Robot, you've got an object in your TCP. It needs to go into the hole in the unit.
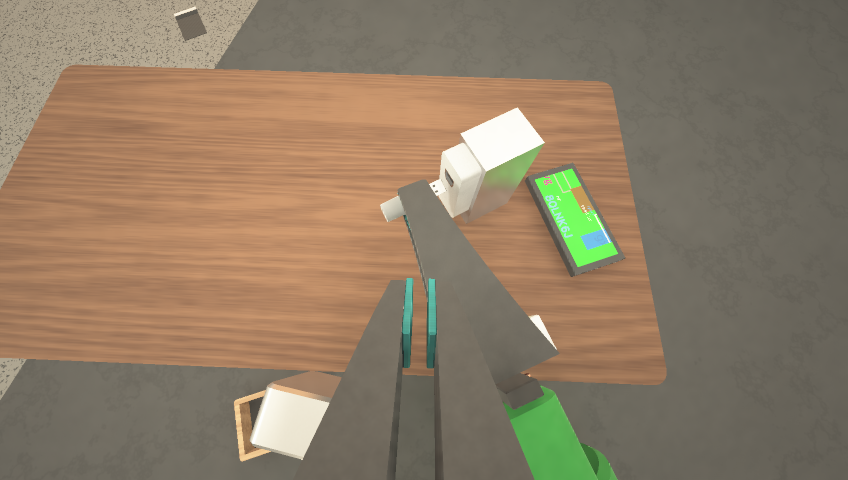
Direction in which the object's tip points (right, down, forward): [0.89, -0.44, 0.13]
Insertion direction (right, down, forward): [0.88, -0.45, 0.15]
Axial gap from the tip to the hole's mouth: 5 mm
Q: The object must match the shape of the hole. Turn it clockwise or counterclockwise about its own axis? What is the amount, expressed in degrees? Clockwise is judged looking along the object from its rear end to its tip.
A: Unclear from this view: somewhere between 12 degrees counterclockwise and 47 degrees counterclockwise. A closer look or another angle would help.
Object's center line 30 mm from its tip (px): (397, 207)
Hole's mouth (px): (449, 178)
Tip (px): (442, 185)
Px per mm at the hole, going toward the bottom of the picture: 1.7
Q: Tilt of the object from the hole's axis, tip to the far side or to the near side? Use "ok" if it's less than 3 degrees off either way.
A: ok
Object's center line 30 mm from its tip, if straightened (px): (397, 207)
